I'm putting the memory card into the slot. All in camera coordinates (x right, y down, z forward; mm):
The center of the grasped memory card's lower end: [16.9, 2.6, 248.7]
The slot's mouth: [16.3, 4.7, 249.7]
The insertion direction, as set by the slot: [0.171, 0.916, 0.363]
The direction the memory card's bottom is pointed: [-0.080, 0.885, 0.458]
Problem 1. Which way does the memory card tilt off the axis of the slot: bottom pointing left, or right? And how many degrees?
Left, 14°

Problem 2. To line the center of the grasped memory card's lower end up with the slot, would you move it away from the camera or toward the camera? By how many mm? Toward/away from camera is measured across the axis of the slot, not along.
Away, 0.2 mm

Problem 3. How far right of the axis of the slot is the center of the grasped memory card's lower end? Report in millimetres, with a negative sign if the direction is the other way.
+1.0

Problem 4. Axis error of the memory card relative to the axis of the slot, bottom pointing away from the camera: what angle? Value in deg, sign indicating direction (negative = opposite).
+6
